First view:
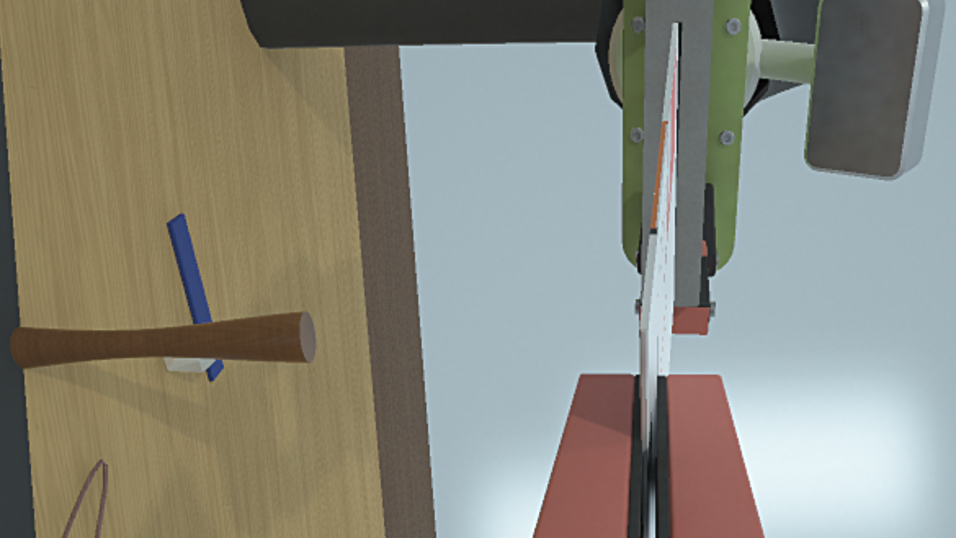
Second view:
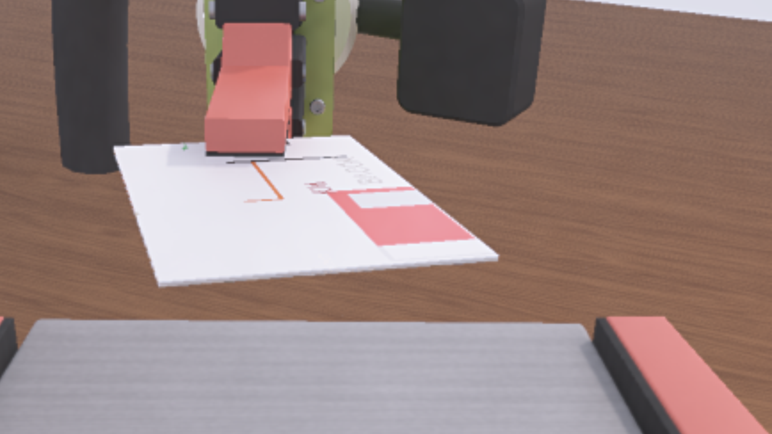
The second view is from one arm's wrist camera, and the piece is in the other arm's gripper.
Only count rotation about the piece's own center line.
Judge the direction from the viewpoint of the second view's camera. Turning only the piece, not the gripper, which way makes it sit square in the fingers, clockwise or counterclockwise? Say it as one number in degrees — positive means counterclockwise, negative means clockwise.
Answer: 1
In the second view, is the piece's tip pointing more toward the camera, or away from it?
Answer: Toward
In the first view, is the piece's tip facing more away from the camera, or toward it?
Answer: Away
